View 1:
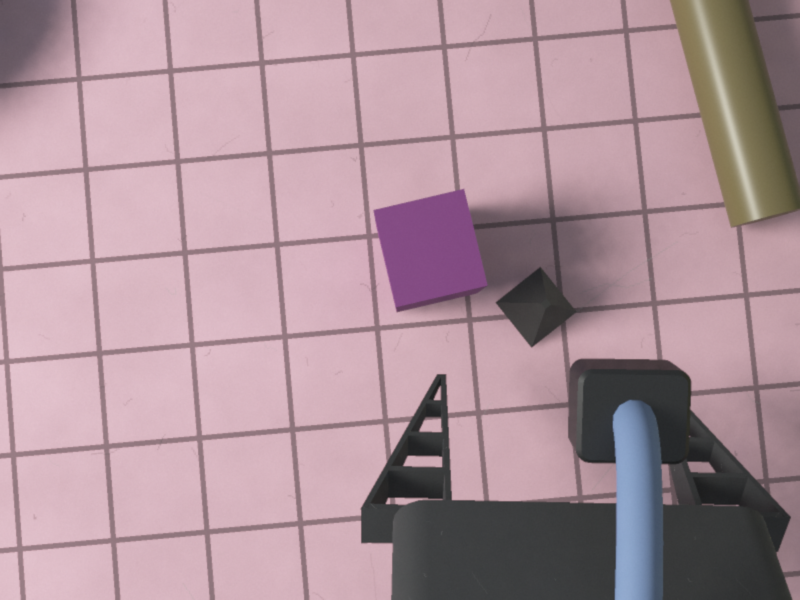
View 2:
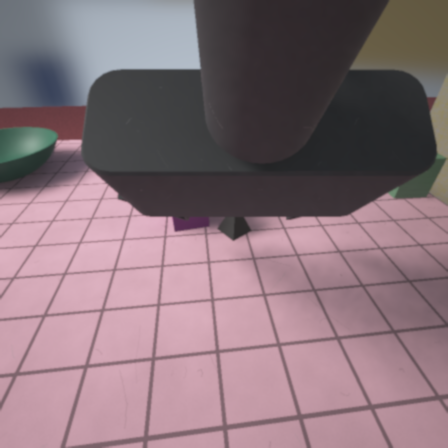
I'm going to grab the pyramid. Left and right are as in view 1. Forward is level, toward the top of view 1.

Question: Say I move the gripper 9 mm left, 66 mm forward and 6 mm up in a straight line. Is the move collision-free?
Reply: No
